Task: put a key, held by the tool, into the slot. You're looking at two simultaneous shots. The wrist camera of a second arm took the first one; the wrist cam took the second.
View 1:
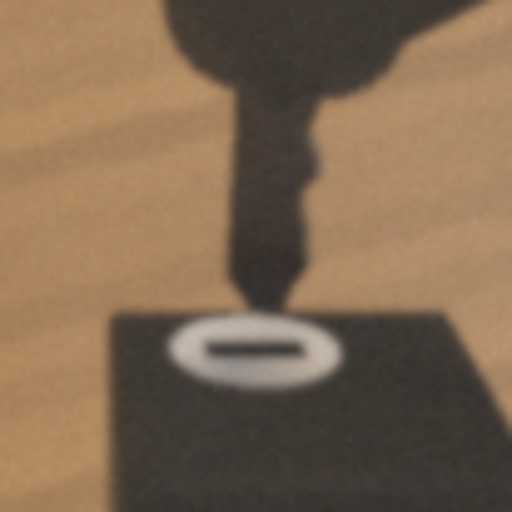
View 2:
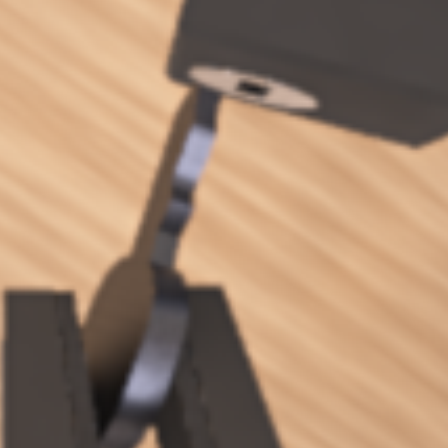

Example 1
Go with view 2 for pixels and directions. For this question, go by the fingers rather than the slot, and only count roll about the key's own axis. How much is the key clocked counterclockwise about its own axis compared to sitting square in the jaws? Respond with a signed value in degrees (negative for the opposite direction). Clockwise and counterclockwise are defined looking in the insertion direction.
-9
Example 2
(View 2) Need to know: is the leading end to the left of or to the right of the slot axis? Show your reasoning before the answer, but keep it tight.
Leading end at (207, 87), slot at (253, 88)
Gap along the axis ≈ 1.3 mm
Pushed straight in, it lands at (210, 74)
Its miss has a component of 44.5 px left
Scale that way ≈ 9.97 px/mm
Offset = 44.5 / 9.97 = 4.5 mm
Answer: left
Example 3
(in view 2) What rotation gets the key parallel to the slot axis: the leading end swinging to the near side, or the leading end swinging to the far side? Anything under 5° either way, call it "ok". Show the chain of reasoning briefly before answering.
If it were straight, the key would be seen about 81° from end-on
It's seen about 80° from end-on
Its tail end leans 81 - 80 = 1° to the near side, so its leading end points to the far side
Answer: ok
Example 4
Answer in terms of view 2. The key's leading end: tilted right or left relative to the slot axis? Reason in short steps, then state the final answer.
Leading end at (207, 87)
30 mm back along its center line: (114, 376)
If it were straight, that would be at (123, 378)
The difference has a component of 9.9 px left
At about 10.26 px/mm, that's 9.9 / 10.26 = 1.0 mm
Its tail end leans asin(1.0 / 30) = 2° that way, so its leading end points right
Answer: right
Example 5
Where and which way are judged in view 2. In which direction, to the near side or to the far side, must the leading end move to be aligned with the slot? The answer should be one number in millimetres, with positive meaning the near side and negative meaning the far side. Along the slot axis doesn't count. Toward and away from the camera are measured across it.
-1.9
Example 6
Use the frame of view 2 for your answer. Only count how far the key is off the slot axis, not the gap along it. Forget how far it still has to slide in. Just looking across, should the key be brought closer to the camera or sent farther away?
farther away
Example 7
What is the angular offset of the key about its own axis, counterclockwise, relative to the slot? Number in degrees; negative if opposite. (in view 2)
-17
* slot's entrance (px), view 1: (255, 349)
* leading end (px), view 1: (269, 311)
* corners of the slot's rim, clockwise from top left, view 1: (203, 341), (302, 340), (308, 358), (206, 358)
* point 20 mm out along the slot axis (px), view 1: (267, 104)
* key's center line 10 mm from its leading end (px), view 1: (277, 194)
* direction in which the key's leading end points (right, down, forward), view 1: [-0.02, 0.94, 0.34]
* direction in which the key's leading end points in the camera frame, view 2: [0.32, -0.94, 0.15]
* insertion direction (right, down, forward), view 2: [0.28, -0.95, 0.13]
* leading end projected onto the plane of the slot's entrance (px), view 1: (268, 326)
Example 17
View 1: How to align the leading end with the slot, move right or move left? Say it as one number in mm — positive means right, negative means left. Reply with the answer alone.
-1.0
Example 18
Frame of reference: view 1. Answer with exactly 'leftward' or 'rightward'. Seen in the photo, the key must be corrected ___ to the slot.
leftward
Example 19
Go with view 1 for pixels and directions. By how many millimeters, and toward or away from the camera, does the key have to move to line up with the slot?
4.7 mm toward the camera.
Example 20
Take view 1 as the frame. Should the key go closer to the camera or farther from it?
Closer
